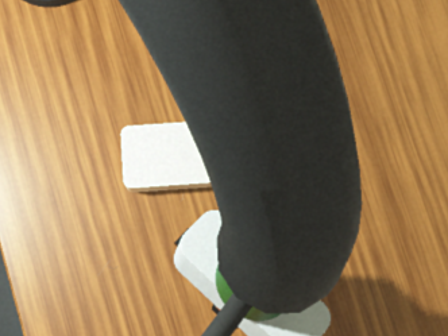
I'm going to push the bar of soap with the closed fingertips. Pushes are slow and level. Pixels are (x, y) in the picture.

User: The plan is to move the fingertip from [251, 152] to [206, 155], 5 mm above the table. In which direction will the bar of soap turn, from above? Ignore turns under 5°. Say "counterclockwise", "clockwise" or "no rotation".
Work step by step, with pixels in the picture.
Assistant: In the picture, it goes mostly left.
The center of mass is at [171, 156].
The push's line passes through the center of mass.
Pushing left, through the center of mass, slides it with almost no turn.
Answer: no rotation
